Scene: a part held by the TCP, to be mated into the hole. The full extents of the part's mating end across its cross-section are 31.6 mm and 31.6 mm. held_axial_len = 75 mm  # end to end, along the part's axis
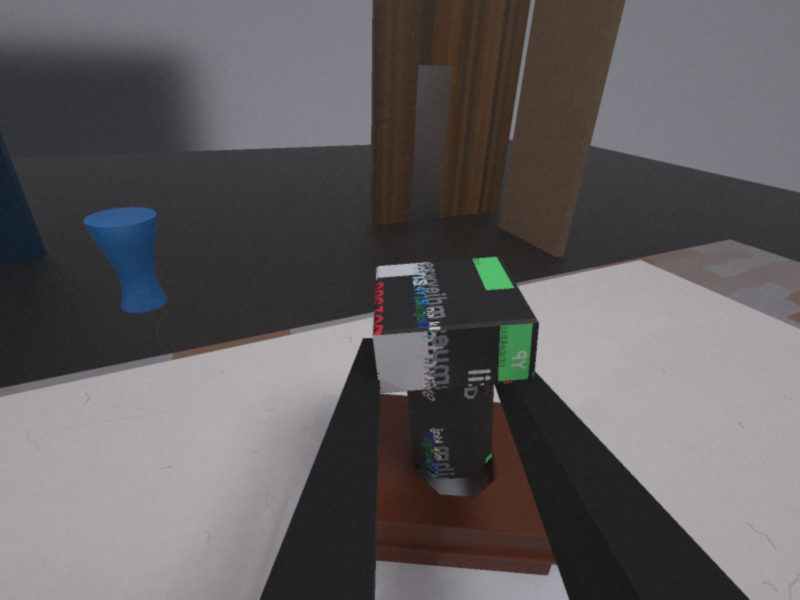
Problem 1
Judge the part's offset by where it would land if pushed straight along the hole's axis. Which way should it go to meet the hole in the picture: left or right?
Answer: Right
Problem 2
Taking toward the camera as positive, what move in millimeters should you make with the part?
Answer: 1.4 mm
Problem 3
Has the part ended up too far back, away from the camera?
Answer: Yes
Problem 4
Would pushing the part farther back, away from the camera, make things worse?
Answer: Yes
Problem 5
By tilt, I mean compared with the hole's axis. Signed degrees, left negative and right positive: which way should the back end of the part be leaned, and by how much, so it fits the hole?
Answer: +7°
